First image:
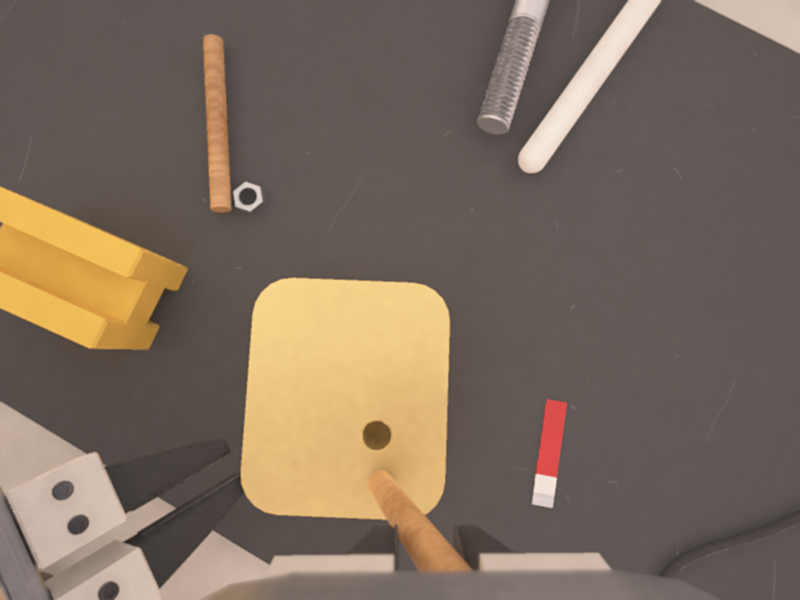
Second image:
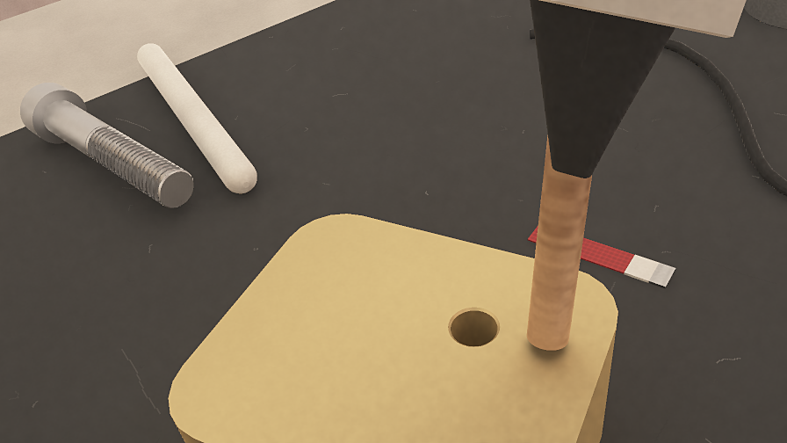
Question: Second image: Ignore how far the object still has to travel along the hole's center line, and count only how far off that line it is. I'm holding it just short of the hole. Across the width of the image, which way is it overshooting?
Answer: To the right.
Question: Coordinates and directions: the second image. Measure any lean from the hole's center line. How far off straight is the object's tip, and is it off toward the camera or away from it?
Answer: 12.7°, toward the camera
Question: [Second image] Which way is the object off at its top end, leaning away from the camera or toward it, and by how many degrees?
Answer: Away from the camera, 12.7°
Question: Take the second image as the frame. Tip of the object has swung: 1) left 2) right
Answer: 1
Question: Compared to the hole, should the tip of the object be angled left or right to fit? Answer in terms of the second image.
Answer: Right.
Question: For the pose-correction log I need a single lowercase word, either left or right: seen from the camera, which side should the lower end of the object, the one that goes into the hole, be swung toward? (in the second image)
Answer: right
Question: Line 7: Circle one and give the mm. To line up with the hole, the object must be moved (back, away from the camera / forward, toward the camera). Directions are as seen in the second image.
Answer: Back, away from the camera, 3 mm
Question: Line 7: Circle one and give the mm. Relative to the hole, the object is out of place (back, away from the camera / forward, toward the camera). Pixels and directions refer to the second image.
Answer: Forward, toward the camera, 3 mm
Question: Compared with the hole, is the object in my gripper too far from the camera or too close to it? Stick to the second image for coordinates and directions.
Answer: It's too close to the camera.
